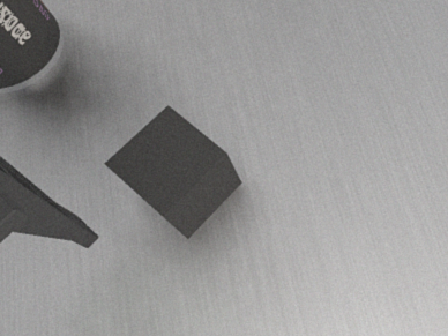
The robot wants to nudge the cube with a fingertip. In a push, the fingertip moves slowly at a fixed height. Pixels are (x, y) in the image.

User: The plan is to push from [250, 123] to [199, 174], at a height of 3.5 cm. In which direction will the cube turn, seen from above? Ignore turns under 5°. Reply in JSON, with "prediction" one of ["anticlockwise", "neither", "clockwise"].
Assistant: {"prediction": "clockwise"}
